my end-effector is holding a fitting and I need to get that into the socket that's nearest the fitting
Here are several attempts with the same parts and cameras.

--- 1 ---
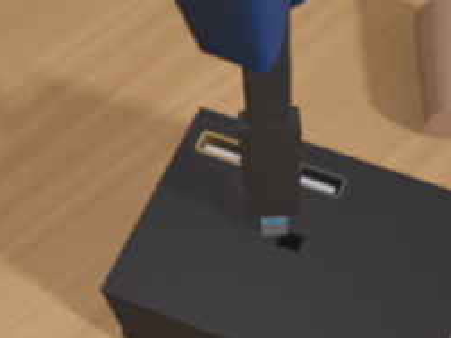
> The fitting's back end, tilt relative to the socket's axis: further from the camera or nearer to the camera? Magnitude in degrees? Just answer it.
0°

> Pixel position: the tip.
(274, 228)

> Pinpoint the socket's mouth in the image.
(288, 240)

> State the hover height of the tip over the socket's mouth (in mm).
2

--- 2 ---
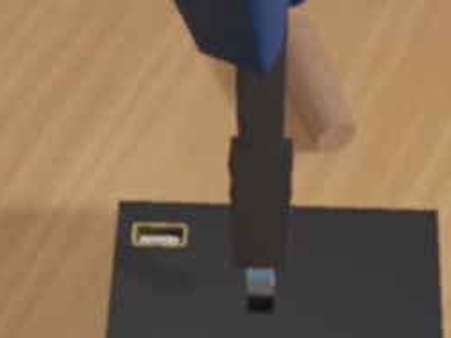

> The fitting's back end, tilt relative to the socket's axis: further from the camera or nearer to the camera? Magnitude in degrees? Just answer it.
16° further

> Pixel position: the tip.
(260, 287)

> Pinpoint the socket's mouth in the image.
(260, 305)

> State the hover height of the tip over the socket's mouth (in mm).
10

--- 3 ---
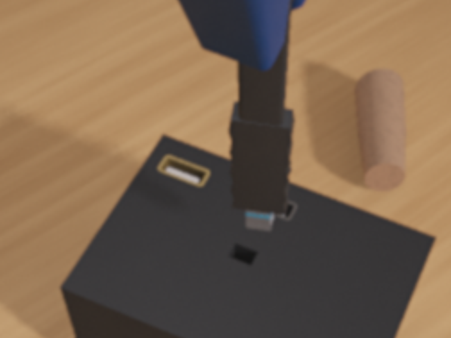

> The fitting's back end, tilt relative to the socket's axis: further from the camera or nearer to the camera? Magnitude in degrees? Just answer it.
9° nearer

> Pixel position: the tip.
(259, 222)

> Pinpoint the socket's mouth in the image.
(243, 254)

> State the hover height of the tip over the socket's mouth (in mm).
15

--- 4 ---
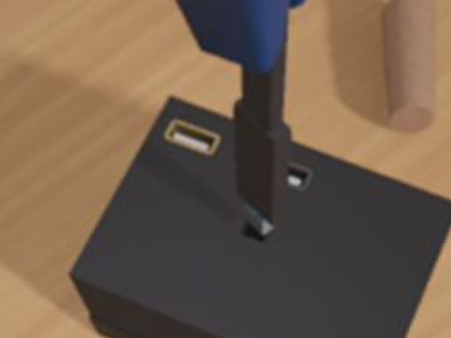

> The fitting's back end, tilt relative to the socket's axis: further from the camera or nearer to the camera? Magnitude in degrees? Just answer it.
0°

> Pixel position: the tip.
(260, 223)

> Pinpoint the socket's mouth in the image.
(255, 230)

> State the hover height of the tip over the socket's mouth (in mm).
6

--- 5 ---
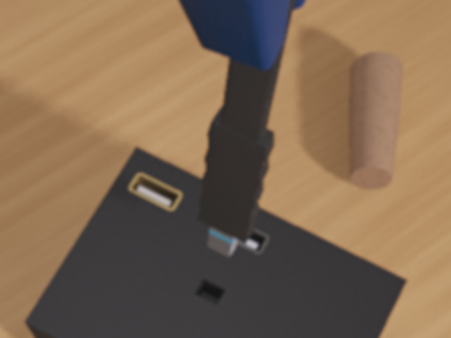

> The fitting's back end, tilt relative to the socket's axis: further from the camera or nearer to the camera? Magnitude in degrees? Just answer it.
8° further

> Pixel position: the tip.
(221, 246)

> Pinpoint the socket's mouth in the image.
(209, 291)

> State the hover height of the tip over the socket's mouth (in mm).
17
